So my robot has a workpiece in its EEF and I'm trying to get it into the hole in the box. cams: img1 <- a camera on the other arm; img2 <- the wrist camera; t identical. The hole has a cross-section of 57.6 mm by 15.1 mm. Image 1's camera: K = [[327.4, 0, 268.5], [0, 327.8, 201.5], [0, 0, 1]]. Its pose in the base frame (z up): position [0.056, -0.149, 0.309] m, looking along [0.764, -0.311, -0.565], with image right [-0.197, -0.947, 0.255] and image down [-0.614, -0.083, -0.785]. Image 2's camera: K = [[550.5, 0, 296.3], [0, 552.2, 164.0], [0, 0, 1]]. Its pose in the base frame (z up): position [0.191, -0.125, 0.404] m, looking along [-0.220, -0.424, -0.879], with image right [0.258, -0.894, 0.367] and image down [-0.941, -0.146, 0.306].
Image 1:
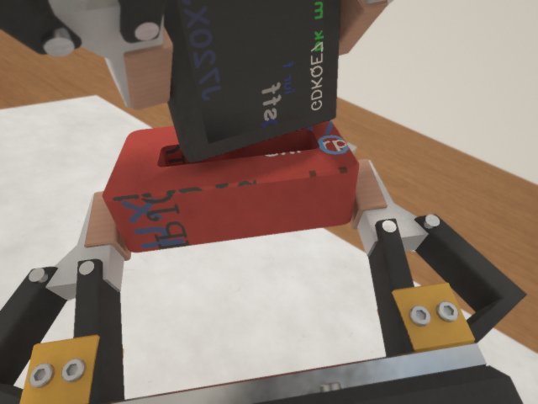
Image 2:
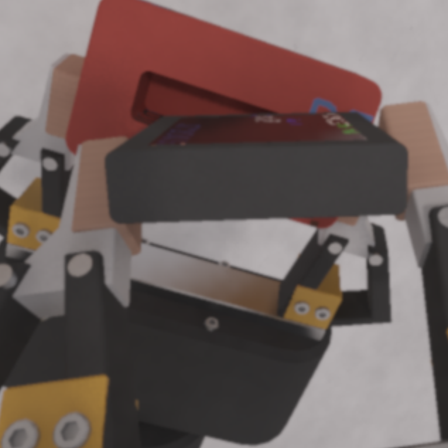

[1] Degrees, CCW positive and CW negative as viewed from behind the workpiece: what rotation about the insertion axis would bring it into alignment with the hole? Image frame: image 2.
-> -20°
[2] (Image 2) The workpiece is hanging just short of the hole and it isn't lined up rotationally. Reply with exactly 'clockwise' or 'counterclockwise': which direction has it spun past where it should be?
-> counterclockwise
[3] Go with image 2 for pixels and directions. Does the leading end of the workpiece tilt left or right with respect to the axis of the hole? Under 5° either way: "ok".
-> ok
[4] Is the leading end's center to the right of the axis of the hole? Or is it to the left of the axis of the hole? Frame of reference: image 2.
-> Right
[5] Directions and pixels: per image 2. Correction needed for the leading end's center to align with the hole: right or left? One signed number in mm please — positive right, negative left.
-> -8.1
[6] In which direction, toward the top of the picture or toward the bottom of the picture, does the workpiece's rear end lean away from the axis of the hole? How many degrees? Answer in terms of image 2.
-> 2° up
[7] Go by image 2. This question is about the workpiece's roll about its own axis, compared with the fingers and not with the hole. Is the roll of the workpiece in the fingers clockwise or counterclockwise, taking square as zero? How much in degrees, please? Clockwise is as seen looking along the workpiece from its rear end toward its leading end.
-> 5° clockwise
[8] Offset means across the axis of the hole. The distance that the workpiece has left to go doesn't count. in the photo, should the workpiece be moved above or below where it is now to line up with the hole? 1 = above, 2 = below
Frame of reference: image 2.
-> 1
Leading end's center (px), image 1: (261, 132)
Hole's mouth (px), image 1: (238, 147)
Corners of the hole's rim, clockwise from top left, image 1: (161, 146), (311, 129), (321, 148), (156, 167)
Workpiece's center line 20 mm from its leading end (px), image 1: (254, 74)
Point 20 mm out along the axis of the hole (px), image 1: (231, 93)
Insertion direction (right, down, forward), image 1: [0.06, 0.77, 0.63]
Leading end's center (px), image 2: (261, 138)
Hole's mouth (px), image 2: (233, 125)
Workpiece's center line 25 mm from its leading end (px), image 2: (260, 155)
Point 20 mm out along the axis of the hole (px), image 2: (229, 139)
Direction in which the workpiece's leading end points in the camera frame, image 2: [-0.05, -0.21, 0.98]
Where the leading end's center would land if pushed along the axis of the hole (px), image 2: (261, 135)
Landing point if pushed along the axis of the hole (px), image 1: (262, 144)
